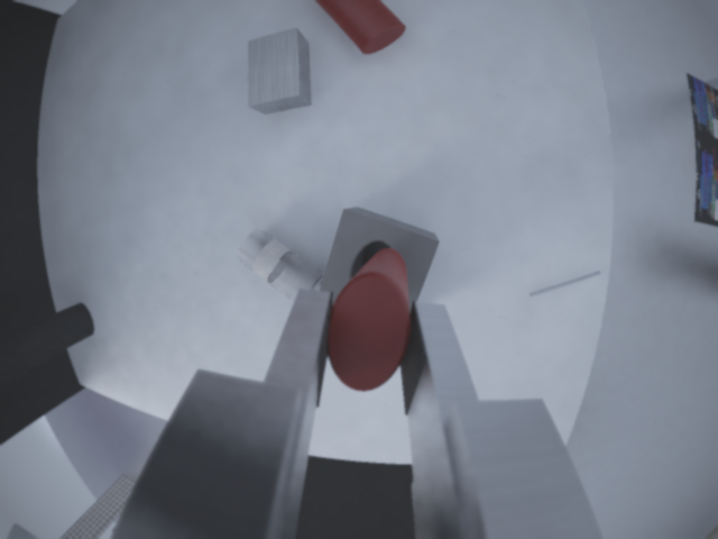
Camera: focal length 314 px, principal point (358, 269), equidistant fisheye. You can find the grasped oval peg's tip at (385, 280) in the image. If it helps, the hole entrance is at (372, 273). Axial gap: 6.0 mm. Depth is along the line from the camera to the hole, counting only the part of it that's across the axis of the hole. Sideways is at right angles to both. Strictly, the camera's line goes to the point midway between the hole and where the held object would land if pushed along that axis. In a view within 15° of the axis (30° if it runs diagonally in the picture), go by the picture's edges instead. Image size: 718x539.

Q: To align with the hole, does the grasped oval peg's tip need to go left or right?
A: left

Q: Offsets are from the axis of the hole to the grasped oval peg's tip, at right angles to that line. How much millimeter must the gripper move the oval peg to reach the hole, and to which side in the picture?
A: 8.5 mm to the left

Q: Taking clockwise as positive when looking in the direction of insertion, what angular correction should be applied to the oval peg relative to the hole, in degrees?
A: 10°

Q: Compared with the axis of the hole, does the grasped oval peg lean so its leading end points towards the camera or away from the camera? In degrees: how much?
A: away, 5°

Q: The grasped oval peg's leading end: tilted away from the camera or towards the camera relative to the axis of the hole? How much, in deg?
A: away, 5°

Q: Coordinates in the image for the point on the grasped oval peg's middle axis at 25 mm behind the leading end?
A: (382, 289)

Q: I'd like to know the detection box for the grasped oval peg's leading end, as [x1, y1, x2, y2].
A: [365, 250, 405, 310]

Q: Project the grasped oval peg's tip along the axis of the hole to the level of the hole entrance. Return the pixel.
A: (386, 278)

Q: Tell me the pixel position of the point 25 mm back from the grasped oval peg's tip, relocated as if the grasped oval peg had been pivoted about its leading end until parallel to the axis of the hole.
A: (380, 294)
